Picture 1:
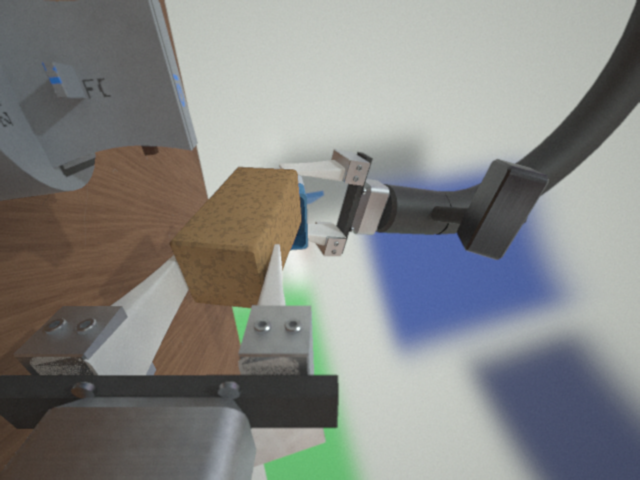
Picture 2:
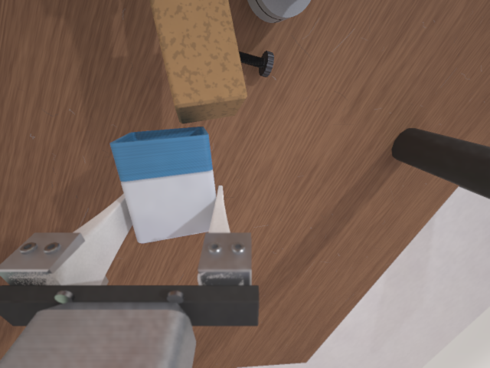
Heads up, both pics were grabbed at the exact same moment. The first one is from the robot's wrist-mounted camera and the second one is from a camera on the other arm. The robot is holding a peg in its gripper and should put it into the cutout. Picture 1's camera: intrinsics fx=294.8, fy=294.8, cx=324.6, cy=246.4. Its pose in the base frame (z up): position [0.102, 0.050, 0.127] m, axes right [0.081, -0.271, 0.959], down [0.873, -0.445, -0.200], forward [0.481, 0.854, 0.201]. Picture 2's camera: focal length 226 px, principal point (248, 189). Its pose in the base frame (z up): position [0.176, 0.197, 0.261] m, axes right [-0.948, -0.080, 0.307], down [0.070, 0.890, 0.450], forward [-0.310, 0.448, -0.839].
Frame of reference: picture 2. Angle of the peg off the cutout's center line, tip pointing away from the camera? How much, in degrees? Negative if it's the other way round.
-17.1
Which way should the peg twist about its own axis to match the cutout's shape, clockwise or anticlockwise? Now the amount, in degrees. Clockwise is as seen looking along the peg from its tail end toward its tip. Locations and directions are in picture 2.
0.8 degrees clockwise
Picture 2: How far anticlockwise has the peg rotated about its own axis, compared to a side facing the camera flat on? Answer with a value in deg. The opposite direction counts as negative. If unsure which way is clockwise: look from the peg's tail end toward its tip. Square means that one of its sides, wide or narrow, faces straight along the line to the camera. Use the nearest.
6.6
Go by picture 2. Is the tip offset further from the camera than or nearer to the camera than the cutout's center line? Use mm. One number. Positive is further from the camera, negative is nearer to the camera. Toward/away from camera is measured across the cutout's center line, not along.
0.4
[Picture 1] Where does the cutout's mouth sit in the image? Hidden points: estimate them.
(275, 225)
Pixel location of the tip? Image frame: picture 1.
(270, 195)
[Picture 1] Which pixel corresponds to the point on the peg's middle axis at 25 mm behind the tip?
(256, 219)
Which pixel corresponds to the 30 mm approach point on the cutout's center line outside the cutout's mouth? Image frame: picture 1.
(276, 251)
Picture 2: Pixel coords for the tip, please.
(210, 112)
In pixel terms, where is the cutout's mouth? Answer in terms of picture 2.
(164, 133)
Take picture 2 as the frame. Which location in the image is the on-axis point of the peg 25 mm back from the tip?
(200, 63)
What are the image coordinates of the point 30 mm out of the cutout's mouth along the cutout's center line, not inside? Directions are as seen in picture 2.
(152, 67)
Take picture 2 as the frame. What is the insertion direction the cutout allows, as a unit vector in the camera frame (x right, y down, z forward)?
[0.06, 0.93, 0.37]
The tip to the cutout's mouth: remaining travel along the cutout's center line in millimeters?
8.6 mm
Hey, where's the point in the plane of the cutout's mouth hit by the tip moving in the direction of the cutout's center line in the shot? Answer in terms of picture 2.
(212, 129)
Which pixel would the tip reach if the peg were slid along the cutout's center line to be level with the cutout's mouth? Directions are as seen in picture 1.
(270, 189)
